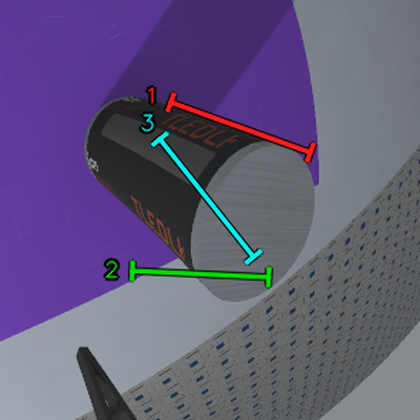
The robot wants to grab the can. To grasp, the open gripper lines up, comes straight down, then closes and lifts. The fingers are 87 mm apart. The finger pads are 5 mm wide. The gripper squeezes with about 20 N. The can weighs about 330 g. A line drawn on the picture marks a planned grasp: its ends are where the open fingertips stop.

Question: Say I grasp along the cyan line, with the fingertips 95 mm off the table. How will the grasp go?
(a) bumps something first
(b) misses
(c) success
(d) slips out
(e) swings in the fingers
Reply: c
